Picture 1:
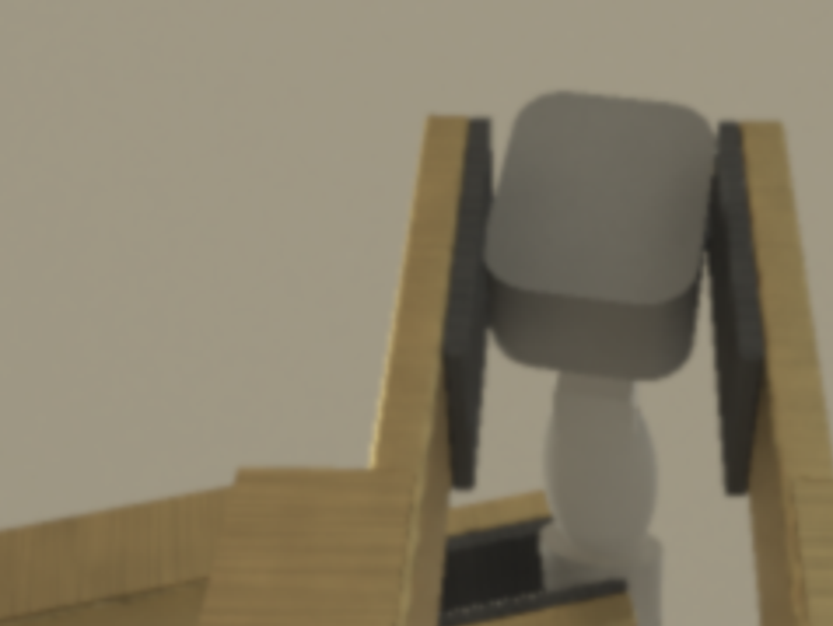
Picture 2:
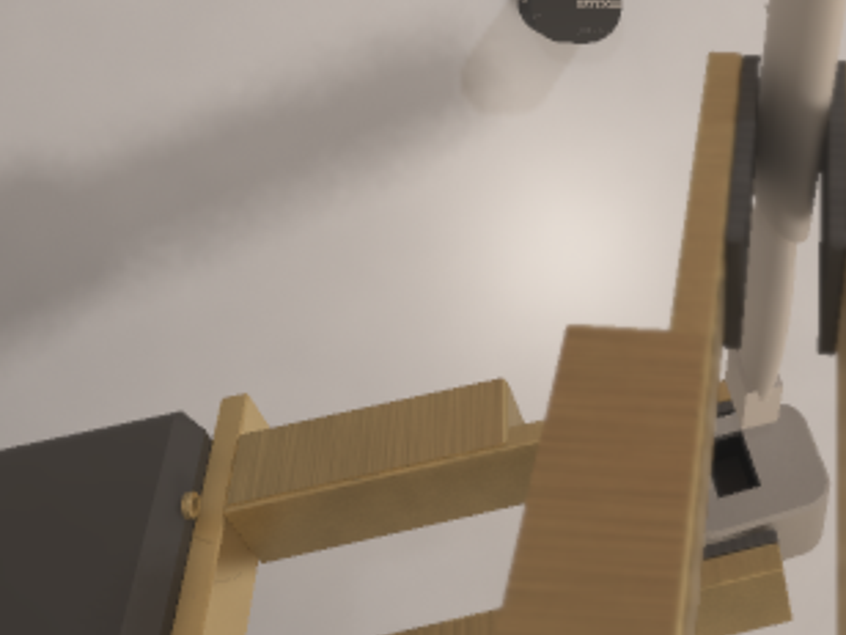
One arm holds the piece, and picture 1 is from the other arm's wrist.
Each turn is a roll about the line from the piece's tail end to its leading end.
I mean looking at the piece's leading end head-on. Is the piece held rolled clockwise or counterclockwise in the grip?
clockwise

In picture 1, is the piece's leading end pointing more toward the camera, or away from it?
toward
